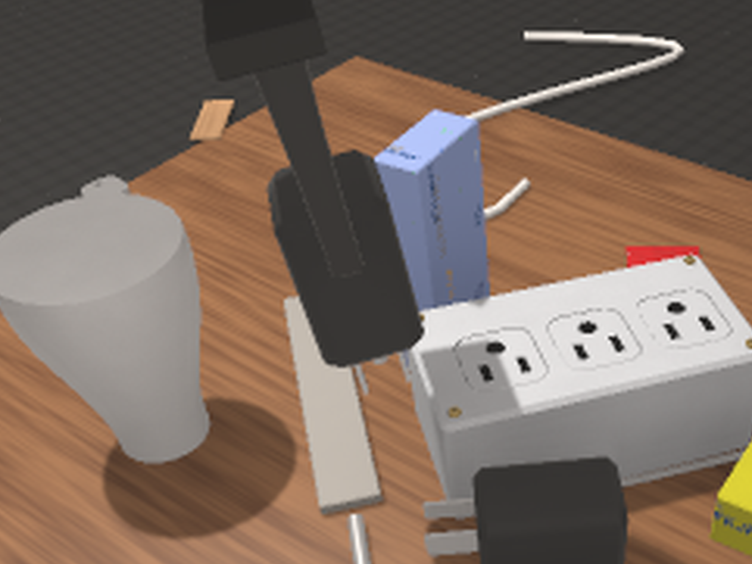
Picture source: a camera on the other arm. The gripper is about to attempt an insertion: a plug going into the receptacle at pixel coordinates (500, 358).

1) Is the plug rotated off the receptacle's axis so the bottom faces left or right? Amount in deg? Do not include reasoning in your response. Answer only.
6 degrees right
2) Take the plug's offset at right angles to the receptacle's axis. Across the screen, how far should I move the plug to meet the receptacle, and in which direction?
36.3 mm to the right
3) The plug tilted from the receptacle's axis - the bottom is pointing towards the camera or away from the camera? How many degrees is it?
3 degrees towards
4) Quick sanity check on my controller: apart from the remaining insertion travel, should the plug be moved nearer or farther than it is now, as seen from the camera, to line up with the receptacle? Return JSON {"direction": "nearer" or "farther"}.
{"direction": "farther"}
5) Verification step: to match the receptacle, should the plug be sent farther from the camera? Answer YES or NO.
YES
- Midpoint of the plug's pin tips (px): [383, 372]
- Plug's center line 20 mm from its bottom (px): [366, 317]
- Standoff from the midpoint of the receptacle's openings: 17.2 mm
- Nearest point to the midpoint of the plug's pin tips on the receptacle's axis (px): [498, 316]
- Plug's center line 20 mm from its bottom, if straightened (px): [374, 317]
